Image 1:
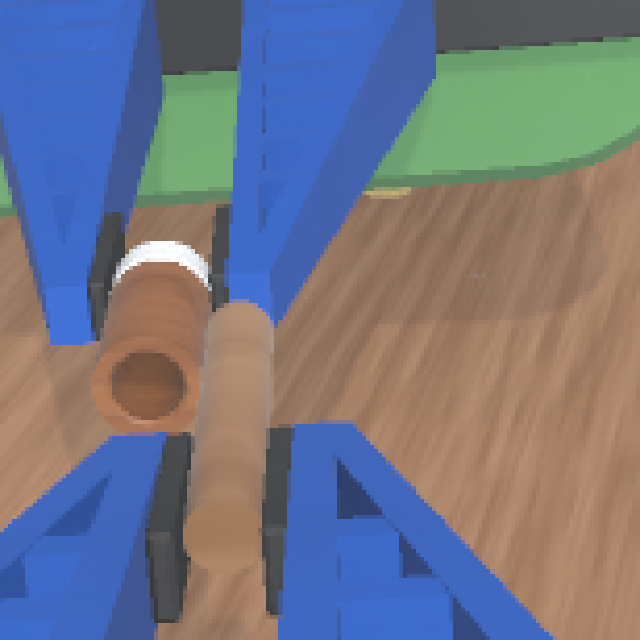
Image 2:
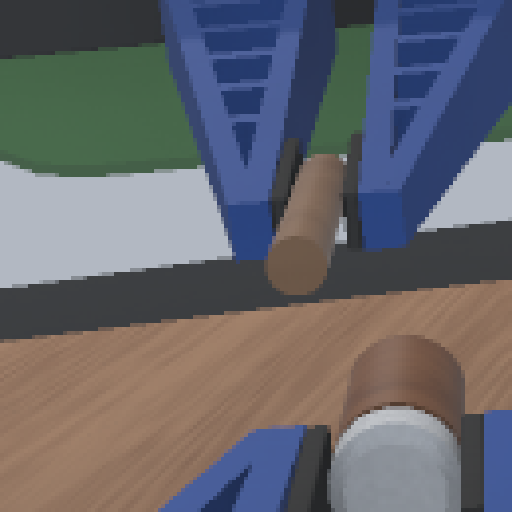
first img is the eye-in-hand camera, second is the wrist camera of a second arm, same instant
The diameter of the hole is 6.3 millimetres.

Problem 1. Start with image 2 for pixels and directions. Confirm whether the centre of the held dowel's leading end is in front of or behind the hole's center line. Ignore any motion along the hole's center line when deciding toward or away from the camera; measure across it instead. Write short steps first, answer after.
Image 2: tip at [296, 266], hole at [406, 391]
Image 1: tip at [240, 332], hole at [147, 388]
Let g be the gap along the axis, d the offset away from image 2's camera, and s the offset to the right in image 2
s ≈ -11.3 mm
In image 2 it looks 9.6 mm out along the axis: 0.3 g - 0.95 d - 0.12 s = 9.6
In image 1 it looks -5.5 mm out along the axis: 0.43 g + 0.76 d + 0.49 s = -5.5
Solving: g = 9.9 mm, d = -5.6 mm
Answer: In front
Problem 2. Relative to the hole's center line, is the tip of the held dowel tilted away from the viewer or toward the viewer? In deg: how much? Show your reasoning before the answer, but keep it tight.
Tip at [296, 266]
30 mm back along its center line: [321, 188]
If it were straight, that would be at [322, 196]
The difference has a component of 7.6 px toward the viewer
At about 9.81 px/mm, that's 7.6 / 9.81 = 0.8 mm
Its tail end leans asin(0.8 / 30) = 2° that way, so its tip points away from the viewer
Answer: 2 degrees away
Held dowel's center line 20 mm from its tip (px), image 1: [232, 439]
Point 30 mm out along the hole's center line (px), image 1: [119, 564]
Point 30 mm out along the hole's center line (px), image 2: [416, 298]
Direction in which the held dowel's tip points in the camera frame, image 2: [-0.04, 0.35, -0.94]
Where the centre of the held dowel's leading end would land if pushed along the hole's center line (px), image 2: [285, 295]
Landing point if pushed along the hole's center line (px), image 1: [243, 285]
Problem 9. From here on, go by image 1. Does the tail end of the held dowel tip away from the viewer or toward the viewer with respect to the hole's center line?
Toward
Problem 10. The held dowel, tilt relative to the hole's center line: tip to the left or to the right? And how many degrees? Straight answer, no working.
0 degrees
